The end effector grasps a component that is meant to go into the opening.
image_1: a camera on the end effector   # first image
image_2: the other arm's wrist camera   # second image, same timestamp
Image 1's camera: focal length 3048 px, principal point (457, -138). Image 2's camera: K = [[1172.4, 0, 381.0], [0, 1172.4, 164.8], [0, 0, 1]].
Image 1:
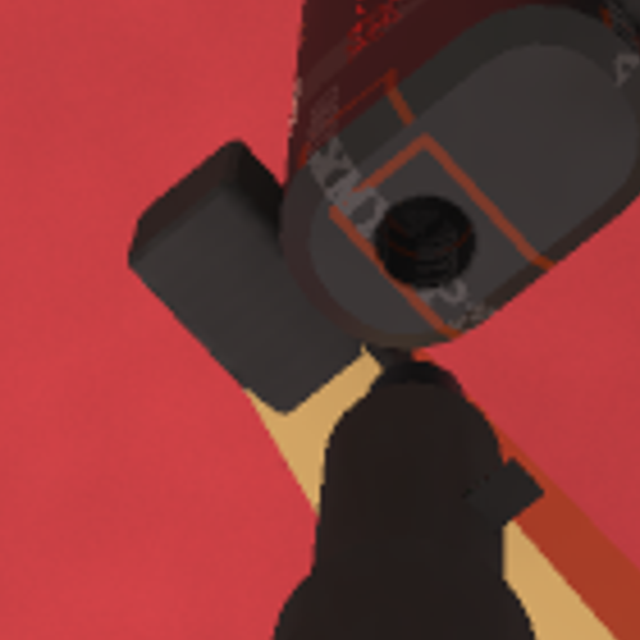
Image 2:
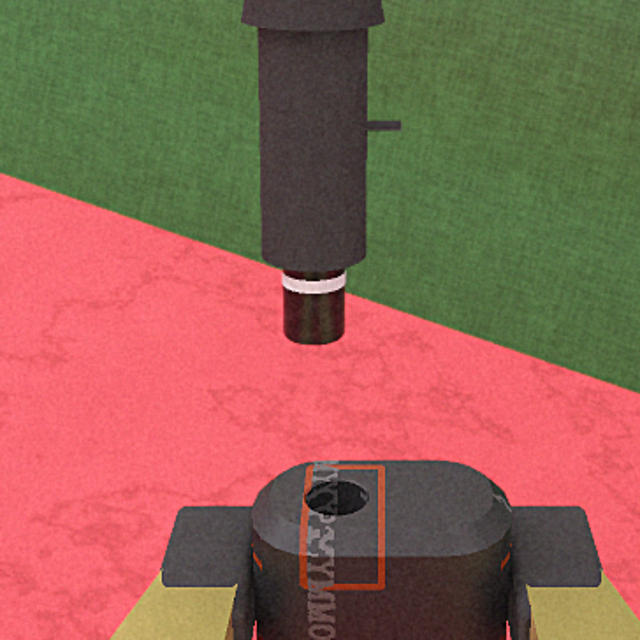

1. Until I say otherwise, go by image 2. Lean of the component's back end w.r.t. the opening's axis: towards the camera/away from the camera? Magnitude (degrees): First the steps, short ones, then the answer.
Tip at (314, 333)
30 mm back along its center line: (312, 28)
If it were straight, that would be at (308, 30)
The difference has a component of 3.0 px away from the camera
At about 2.17 px/mm, that's 3.0 / 2.17 = 1.4 mm
Its back end leans asin(1.4 / 30) = 3° that way, so its tip points towards the camera
So: 3° away
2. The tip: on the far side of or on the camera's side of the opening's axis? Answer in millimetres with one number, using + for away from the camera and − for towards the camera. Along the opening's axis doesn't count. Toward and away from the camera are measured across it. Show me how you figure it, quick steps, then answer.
Image 2: tip at (314, 333), opening at (336, 496)
Image 1: tip at (415, 406), opening at (425, 243)
Let g be the gap along the axis, d the offset away from image 2's camera, and s the offset to the right in image 2
s ≈ -2.0 mm
In image 2 it looks 15.4 mm out along the axis: 0.83 g + 0.55 d + 0.01 s = 15.4
In image 1 it looks 9.5 mm out along the axis: 0.39 g - 0.68 d - 0.63 s = 9.5
Solving: g = 19.3 mm, d = -1.1 mm
So: -1.1
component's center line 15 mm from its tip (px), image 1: (410, 518)
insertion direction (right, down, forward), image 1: [-0.02, -0.27, 0.96]
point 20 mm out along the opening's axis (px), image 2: (334, 321)
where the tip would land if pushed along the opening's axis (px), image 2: (317, 503)
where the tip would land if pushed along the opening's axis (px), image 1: (415, 274)
